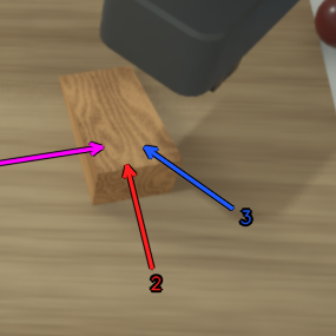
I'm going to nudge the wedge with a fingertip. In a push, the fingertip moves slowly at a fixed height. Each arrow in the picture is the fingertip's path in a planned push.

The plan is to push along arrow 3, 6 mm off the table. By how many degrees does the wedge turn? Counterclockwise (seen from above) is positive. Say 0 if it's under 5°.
0
